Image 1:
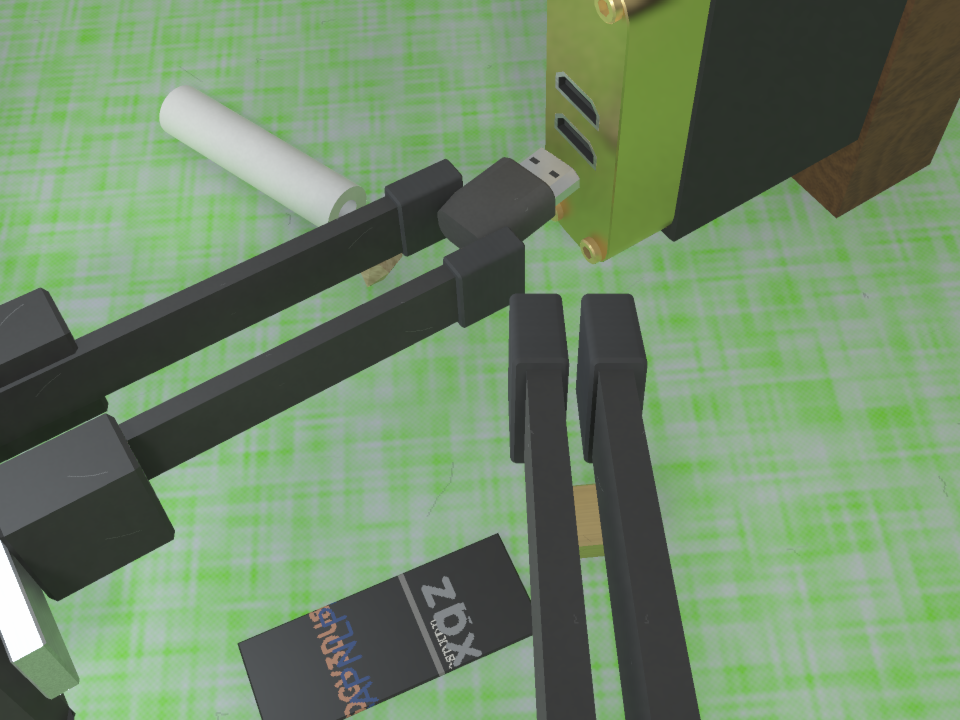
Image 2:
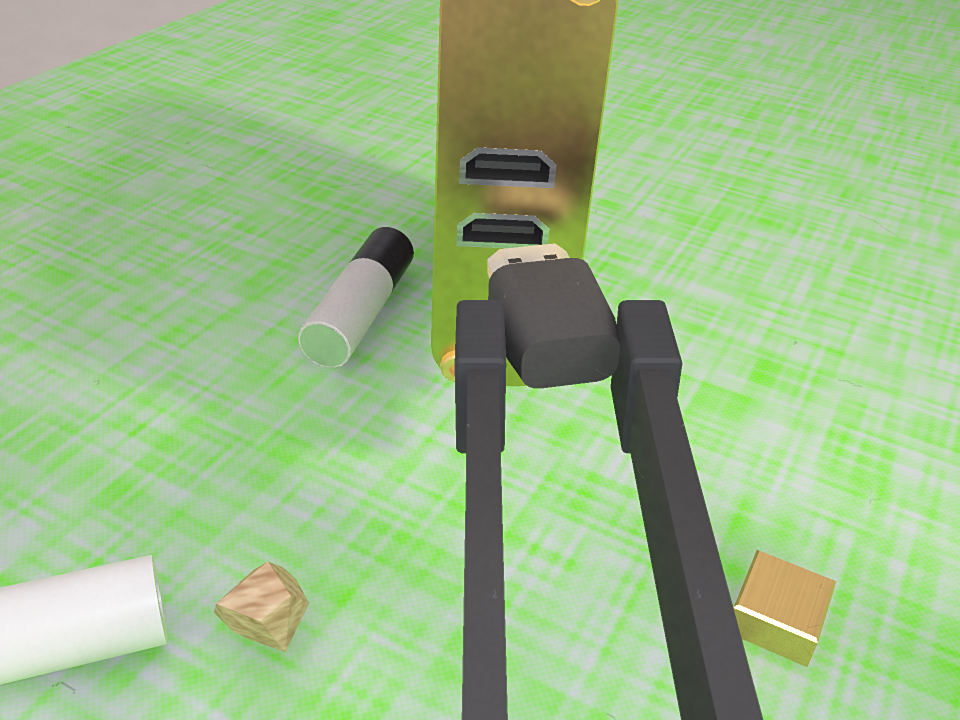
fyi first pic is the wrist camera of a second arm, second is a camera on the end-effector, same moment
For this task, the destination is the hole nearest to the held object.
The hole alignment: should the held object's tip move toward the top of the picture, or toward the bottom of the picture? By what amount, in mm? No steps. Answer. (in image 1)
3.4 mm up

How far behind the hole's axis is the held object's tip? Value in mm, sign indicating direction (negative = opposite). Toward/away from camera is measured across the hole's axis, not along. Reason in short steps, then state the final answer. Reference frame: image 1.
Image 1: leading end at (558, 164), hole at (575, 138)
Image 2: leading end at (526, 256), hole at (503, 231)
Let g be the gap along the axis, d the offset away from image 1's camera, and s the offset downward in image 1
s ≈ 3.4 mm
In image 1 it looks 6.0 mm out along the axis: 0.91 g + 0.42 d = 6.0
In image 2 it looks 4.0 mm across the axis (right is positive): -0.68 d + 0.74 s = 4.0
Solving: g = 7.6 mm, d = -2.2 mm
Answer: -2.2

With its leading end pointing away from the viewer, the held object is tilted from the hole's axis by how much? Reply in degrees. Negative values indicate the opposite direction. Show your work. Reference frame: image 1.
If it were straight, the held object would be seen about 67° from end-on
It's seen about 60° from end-on
Its rear end leans 67 - 60 = 7° toward the viewer, so its leading end points away from the viewer
Answer: 7

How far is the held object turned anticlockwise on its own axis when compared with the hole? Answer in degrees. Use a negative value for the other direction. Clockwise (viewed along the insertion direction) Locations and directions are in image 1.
3

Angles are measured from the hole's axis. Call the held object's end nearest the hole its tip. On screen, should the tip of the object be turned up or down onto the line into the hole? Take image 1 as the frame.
down

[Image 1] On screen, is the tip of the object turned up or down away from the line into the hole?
up

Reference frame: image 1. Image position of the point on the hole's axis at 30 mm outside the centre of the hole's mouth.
(464, 195)

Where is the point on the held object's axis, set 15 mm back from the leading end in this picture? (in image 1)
(510, 200)

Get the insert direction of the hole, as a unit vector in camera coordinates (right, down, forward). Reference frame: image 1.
[0.84, -0.47, 0.26]

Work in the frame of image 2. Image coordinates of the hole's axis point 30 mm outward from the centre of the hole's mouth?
(506, 330)

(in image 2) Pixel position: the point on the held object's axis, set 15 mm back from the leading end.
(547, 305)

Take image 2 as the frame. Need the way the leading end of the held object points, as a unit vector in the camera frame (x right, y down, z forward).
[-0.19, -0.61, 0.77]

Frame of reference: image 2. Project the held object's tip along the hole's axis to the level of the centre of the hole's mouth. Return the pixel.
(525, 234)

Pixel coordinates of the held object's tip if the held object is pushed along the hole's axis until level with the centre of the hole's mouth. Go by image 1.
(585, 150)

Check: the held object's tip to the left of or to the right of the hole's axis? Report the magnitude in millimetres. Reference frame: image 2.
3.9 mm right
